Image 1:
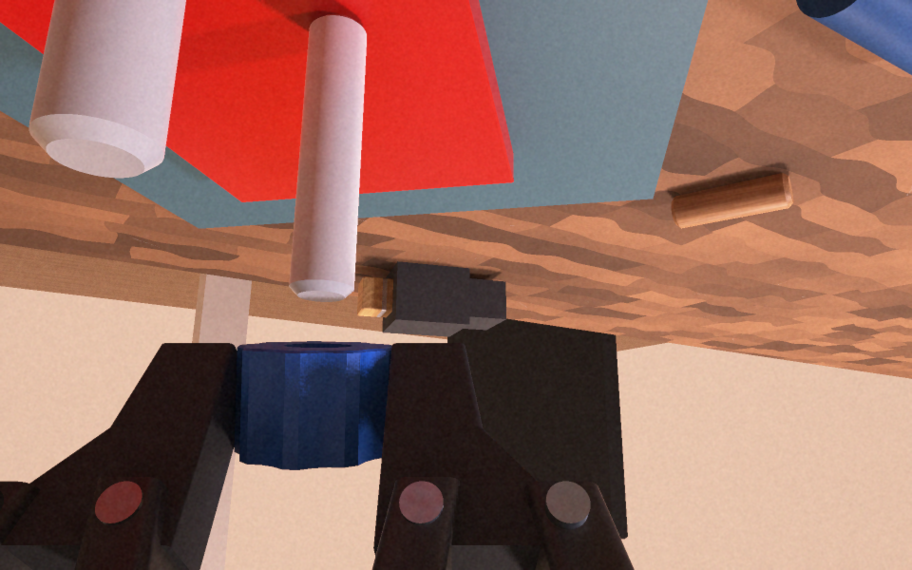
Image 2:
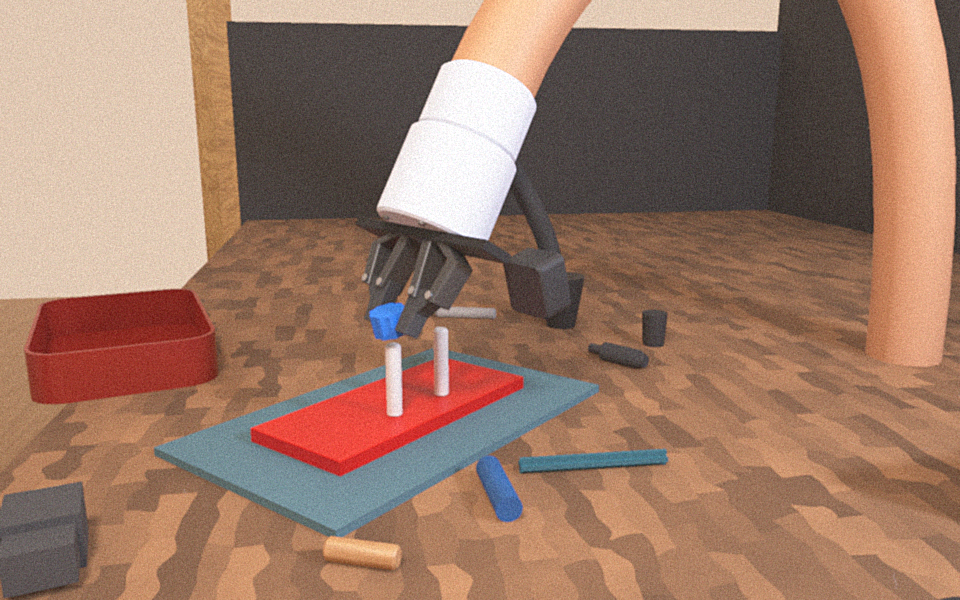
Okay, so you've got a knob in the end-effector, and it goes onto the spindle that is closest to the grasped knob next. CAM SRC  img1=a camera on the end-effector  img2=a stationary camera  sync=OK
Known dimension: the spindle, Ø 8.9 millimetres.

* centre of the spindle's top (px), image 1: [321, 296]
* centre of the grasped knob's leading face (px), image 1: [318, 345]
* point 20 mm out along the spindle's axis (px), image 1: [311, 444]
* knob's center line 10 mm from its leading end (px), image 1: [316, 419]
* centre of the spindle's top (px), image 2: [392, 344]
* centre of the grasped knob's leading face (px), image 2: [392, 332]
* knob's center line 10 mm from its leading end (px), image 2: [388, 316]
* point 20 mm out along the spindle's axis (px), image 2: [391, 310]
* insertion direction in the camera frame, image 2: [0.00, 0.97, 0.23]
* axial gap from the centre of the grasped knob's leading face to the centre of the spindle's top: 7 mm
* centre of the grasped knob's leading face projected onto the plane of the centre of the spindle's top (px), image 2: [392, 344]
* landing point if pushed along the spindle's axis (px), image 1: [321, 296]
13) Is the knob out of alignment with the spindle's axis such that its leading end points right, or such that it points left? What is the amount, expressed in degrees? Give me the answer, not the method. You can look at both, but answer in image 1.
left, 2°
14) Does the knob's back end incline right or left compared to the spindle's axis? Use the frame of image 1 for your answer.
right
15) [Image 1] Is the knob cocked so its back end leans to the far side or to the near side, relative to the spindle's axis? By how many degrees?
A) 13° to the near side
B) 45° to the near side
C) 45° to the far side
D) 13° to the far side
D
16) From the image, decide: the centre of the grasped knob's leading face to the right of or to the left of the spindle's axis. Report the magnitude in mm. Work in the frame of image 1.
0 mm
